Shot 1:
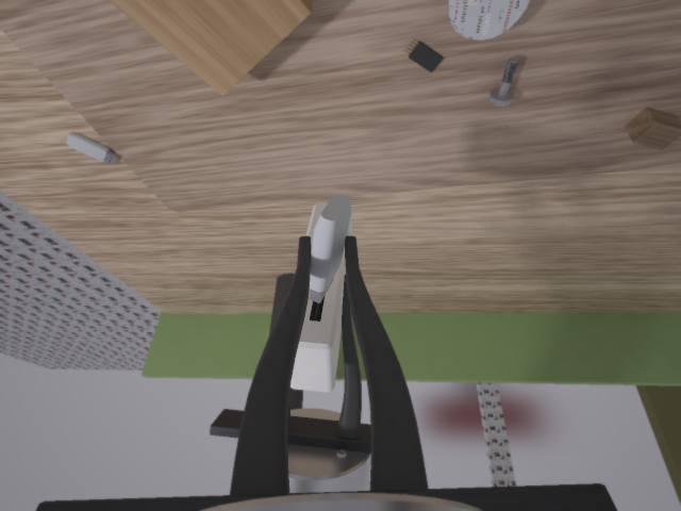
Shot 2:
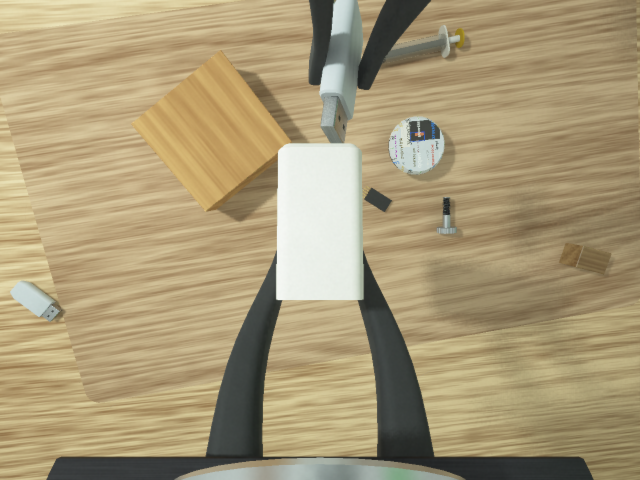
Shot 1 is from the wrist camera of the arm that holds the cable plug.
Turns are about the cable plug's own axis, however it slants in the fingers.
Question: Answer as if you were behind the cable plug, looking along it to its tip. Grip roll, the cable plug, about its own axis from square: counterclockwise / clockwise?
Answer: clockwise
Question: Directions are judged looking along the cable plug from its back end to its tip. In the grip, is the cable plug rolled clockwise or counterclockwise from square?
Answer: clockwise
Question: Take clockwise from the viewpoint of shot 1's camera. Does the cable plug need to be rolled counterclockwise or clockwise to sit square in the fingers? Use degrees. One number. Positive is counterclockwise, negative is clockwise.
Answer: 24
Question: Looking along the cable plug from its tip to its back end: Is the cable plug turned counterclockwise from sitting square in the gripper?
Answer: yes
